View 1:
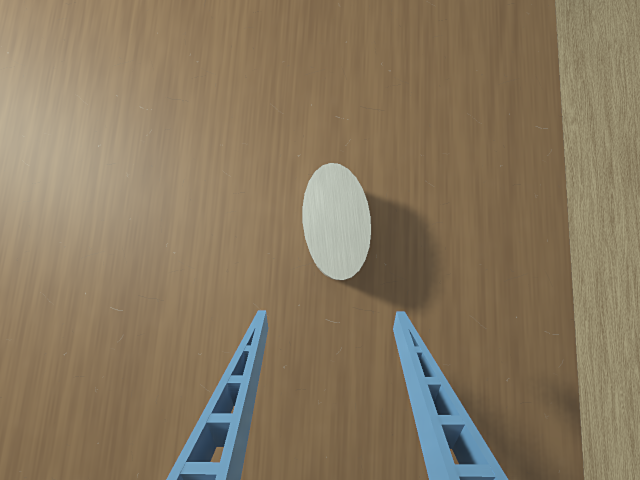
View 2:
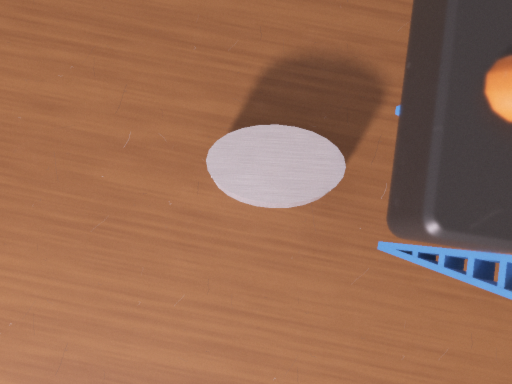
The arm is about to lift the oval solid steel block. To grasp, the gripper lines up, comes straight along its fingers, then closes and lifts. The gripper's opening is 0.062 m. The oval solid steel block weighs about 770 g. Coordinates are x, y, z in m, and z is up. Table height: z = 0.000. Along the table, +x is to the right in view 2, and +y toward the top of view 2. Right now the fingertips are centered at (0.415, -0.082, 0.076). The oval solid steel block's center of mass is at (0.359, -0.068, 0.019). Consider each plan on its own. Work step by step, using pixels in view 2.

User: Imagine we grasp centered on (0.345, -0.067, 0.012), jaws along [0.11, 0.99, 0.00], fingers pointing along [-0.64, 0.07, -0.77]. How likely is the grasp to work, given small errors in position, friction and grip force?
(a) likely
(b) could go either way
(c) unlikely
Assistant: Open fingertips: (244, 219) and (256, 117)
Their height above the table: 0.012 m
Way in: clear.
The fingers overlap it by 0.039 m from their tips.
Width at the pads: 0.043 m
Once gripped, the pads press on it head-on.
Weight: about 770 g
Center of mass: (274, 168)
The pads can hold that.
Answer: a

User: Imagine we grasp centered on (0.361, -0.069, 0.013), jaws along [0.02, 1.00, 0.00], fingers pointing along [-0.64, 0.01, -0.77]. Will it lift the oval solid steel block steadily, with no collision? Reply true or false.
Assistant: Open fingertips: (276, 223) and (278, 119)
Their height above the table: 0.013 m
Way in: clear.
The fingers overlap it by 0.037 m from their tips.
Width at the pads: 0.043 m
Once gripped, the pads press on it head-on.
Weight: about 770 g
Center of mass: (274, 168)
The pads can hold that.
Answer: true
